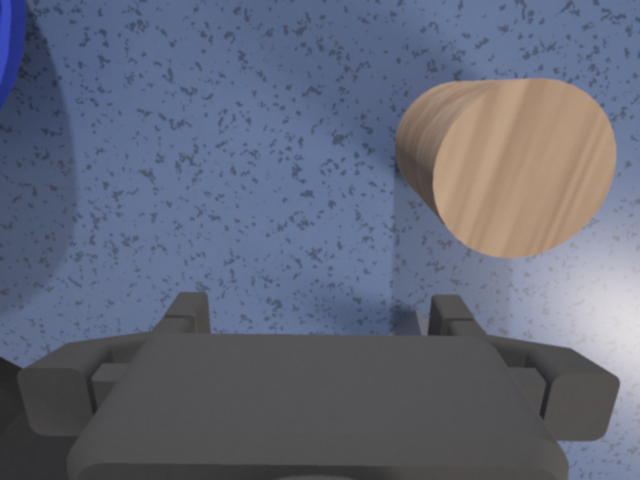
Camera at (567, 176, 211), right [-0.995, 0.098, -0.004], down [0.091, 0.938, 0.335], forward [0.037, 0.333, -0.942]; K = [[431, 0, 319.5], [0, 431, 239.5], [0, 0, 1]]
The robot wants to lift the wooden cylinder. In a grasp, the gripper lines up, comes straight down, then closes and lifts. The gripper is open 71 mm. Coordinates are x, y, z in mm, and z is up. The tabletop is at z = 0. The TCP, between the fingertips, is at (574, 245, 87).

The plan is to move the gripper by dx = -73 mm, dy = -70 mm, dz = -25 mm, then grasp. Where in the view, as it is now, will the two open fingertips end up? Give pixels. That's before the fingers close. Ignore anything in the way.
(413, 63) and (637, 65)

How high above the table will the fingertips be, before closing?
63 mm

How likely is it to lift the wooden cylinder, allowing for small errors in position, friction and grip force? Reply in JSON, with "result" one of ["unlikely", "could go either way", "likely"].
{"result": "unlikely"}

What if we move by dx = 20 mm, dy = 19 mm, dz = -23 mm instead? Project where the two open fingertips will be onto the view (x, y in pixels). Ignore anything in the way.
(184, 332) and (365, 334)

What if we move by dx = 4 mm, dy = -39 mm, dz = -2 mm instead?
(174, 195) and (412, 197)
